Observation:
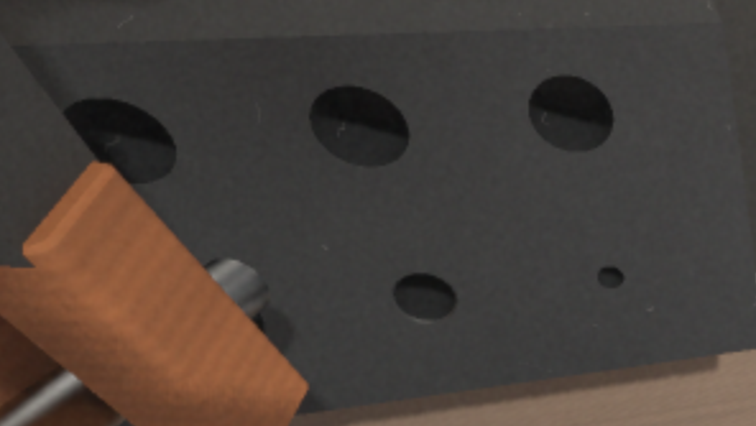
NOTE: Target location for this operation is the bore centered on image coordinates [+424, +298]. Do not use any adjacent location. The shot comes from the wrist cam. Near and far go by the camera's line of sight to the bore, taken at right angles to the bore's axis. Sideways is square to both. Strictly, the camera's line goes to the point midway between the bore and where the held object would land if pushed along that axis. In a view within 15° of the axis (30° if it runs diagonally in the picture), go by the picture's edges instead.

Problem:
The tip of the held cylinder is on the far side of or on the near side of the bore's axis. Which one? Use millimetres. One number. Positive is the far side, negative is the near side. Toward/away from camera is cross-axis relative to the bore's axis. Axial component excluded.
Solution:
-9
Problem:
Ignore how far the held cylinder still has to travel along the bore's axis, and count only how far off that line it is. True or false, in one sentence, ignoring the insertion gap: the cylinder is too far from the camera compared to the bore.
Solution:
False, it is not too far from the camera.
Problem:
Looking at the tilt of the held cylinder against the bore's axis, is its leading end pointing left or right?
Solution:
right
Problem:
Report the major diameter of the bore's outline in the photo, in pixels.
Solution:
63
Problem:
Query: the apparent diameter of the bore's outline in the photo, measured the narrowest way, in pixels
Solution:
45
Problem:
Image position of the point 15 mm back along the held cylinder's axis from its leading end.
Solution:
(154, 347)
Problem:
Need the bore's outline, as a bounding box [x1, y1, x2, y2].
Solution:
[393, 275, 455, 321]
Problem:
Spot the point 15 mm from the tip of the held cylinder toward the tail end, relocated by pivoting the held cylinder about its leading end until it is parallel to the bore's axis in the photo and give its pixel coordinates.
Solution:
(210, 345)
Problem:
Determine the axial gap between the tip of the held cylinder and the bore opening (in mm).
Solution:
25
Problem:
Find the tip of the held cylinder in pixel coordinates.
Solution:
(241, 282)
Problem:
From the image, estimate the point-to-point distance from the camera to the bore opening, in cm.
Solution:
17.9 cm
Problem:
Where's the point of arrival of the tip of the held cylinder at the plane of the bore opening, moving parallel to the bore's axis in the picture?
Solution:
(281, 198)
